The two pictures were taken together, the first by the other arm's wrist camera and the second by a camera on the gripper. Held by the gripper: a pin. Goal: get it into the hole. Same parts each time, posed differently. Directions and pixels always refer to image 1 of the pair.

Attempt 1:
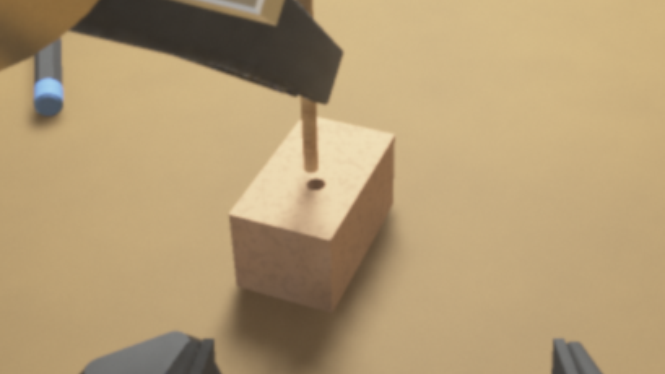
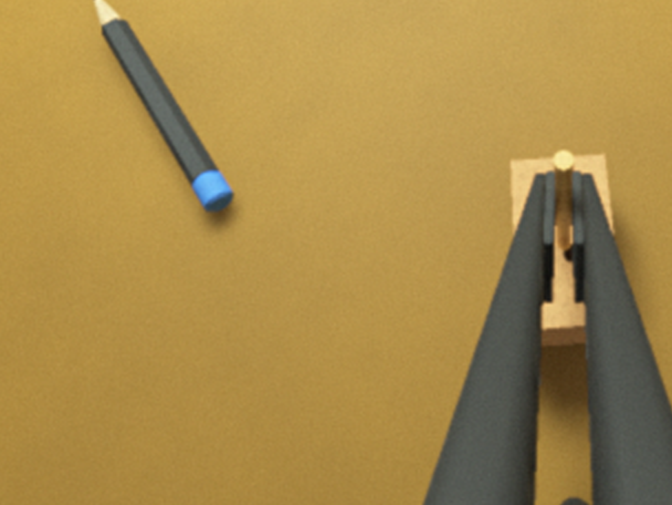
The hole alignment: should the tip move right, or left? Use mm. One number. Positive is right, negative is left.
1.1
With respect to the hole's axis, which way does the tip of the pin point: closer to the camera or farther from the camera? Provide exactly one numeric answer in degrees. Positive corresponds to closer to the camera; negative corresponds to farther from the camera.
0
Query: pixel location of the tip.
(311, 168)
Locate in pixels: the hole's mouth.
(315, 184)
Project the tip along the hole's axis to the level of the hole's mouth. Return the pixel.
(311, 177)

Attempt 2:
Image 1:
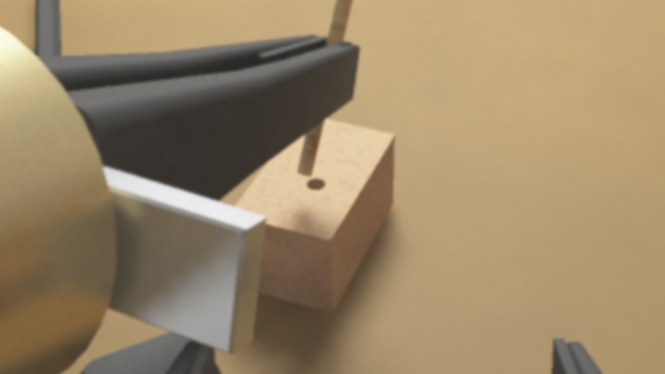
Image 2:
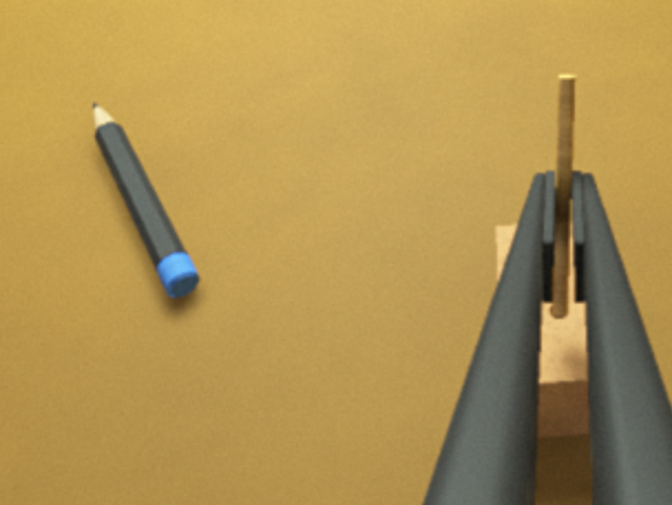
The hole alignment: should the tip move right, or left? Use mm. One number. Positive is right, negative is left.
2.8
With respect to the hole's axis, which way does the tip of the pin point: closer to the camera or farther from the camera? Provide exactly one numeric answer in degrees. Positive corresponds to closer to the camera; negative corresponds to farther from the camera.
26
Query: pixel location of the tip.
(304, 174)
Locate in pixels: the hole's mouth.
(315, 184)
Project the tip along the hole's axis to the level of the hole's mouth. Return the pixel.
(305, 198)

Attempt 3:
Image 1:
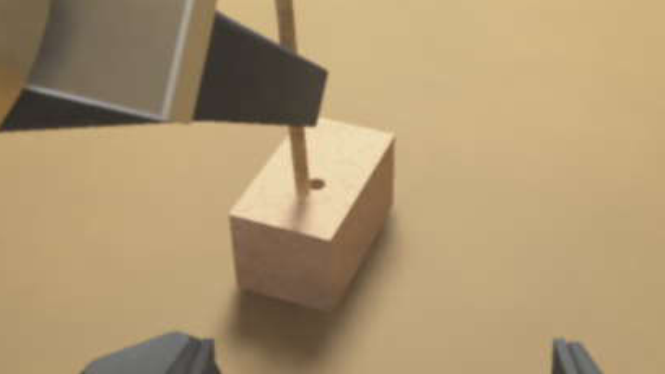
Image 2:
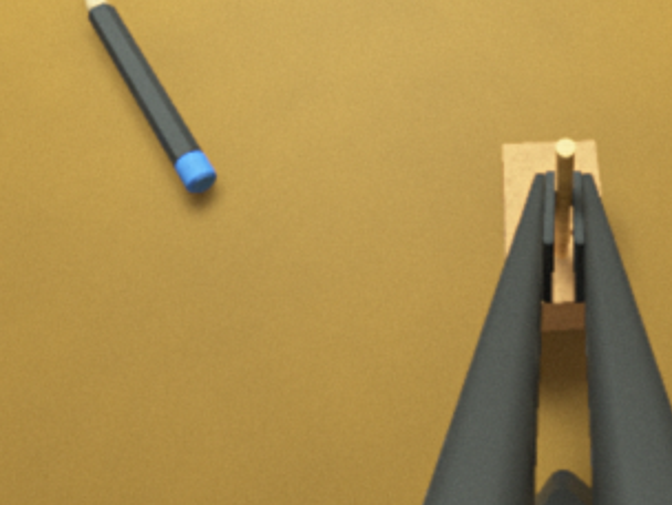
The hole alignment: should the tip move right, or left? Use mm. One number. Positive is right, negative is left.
3.4
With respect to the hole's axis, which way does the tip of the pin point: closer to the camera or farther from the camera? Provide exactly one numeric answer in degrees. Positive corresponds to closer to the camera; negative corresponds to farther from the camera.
1
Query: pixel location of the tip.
(303, 192)
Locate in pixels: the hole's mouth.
(315, 184)
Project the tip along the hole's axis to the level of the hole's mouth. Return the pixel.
(303, 197)
